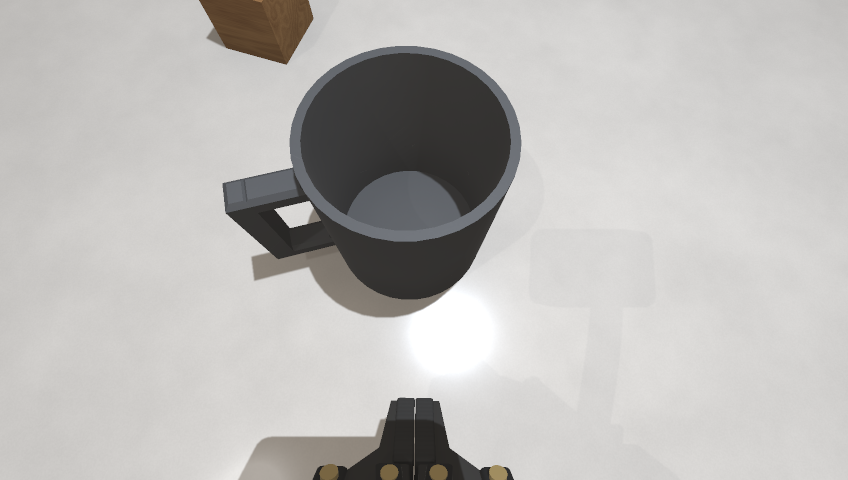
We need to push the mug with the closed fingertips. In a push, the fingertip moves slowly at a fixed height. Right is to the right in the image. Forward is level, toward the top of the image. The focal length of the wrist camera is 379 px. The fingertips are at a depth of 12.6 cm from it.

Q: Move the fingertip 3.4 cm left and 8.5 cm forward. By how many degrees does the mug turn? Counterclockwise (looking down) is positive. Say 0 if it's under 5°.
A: -33

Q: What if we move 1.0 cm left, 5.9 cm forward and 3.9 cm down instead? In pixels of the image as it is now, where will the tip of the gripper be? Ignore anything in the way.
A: (395, 275)

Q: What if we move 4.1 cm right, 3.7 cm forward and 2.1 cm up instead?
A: (544, 295)

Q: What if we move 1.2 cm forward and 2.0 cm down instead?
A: (415, 379)

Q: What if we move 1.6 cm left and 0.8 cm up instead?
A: (363, 420)

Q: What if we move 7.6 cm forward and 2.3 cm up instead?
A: (416, 182)

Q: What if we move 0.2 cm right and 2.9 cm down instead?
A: (420, 411)

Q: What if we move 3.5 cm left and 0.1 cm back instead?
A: (308, 422)

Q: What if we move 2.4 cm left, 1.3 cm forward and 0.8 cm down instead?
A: (348, 375)
